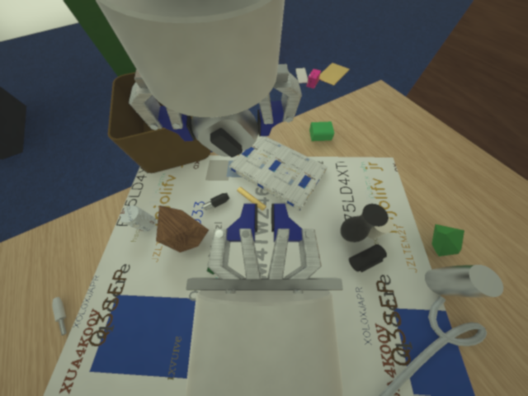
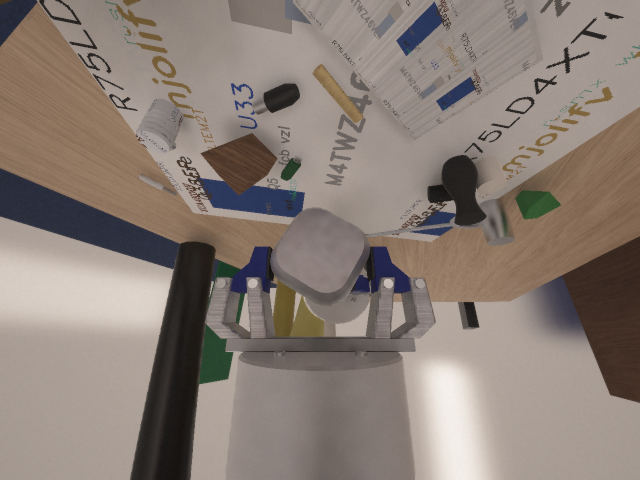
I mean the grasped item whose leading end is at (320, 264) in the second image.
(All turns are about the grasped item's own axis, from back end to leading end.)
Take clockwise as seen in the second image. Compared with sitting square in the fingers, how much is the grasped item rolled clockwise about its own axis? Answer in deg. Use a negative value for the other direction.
31
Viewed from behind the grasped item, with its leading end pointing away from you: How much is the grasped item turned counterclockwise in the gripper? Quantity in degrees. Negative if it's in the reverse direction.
-31
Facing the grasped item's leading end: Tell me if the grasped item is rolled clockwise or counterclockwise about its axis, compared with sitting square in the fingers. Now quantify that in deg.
Counterclockwise, 31°
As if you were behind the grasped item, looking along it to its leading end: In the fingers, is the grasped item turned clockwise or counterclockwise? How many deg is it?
Clockwise, 31°
